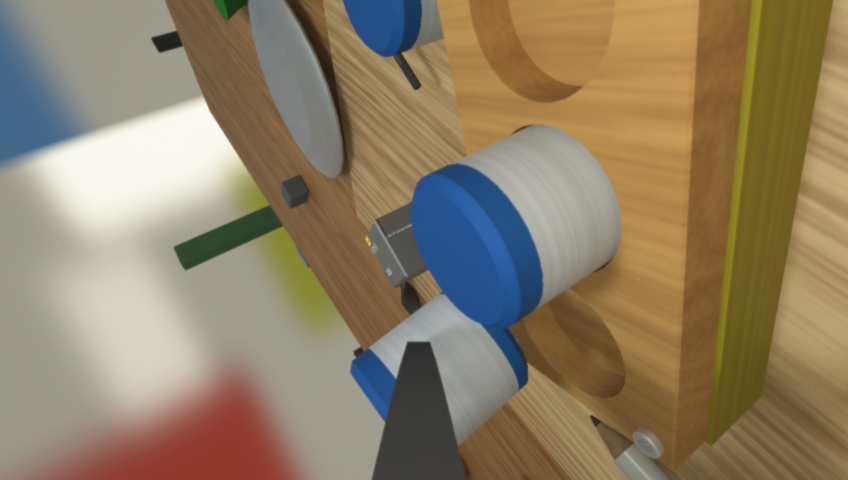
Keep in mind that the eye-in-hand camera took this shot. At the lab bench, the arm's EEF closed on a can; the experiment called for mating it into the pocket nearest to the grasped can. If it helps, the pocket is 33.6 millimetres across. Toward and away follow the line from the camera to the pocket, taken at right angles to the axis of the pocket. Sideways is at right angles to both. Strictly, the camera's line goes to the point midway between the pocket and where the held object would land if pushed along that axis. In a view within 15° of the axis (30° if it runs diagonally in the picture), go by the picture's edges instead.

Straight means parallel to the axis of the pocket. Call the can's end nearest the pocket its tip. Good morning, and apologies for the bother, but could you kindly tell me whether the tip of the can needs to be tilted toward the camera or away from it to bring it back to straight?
Away
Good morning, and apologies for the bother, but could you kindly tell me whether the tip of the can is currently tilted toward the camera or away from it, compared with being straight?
Toward
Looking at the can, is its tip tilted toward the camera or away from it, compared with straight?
toward
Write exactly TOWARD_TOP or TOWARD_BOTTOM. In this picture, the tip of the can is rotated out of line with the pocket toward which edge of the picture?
TOWARD_TOP
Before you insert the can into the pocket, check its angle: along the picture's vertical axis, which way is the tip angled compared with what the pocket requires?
Up
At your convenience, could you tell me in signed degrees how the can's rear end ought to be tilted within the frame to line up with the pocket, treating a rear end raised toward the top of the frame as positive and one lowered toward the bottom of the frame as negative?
+6°
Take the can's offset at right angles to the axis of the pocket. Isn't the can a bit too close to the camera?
No
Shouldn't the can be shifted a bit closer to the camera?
Yes
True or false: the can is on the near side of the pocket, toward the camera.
False
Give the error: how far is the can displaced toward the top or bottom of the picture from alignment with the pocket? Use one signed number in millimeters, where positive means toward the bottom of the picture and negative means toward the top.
-12.0 mm
